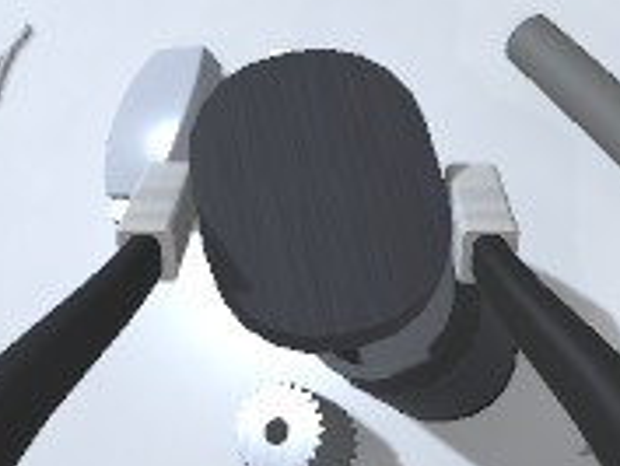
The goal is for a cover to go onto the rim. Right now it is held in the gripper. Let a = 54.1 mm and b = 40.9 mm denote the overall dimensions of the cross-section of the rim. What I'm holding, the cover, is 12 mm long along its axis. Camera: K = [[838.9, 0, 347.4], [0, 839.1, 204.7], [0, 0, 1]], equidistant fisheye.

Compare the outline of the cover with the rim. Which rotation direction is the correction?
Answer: Clockwise
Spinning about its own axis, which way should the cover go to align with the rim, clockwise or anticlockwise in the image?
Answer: It should go clockwise.
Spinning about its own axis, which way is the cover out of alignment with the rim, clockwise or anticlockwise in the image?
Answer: It's out anticlockwise.
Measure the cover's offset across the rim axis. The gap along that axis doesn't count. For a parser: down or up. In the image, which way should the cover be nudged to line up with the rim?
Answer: up
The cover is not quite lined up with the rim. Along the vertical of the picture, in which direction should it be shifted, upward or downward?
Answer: Upward
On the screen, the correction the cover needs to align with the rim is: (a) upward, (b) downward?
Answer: (a) upward
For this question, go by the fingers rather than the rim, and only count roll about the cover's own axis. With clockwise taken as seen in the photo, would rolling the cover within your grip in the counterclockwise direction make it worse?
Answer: Yes
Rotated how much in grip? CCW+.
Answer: +12.8°
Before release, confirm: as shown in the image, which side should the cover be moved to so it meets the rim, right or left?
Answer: Left
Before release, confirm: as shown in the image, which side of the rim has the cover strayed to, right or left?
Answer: Right
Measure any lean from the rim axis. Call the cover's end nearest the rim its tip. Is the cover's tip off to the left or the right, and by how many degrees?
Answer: The left, 23.9°
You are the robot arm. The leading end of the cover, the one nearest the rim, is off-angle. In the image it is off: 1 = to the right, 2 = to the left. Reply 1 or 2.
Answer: 2
